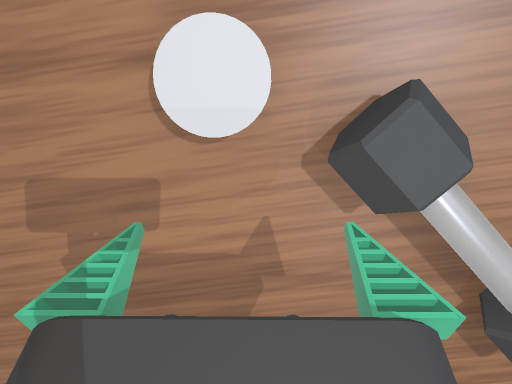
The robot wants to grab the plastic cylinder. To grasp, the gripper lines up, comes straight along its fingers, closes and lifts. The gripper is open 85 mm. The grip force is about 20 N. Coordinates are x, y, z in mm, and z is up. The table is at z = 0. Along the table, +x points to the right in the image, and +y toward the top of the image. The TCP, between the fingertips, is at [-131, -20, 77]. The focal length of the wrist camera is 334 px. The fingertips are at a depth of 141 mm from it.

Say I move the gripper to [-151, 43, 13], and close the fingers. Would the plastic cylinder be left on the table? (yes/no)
no

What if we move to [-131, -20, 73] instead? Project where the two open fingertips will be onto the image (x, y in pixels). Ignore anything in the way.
[146, 224] and [342, 223]

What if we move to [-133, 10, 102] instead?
[103, 166] and [363, 163]

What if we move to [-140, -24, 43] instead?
[149, 210] and [311, 209]

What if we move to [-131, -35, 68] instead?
[153, 249] and [338, 249]
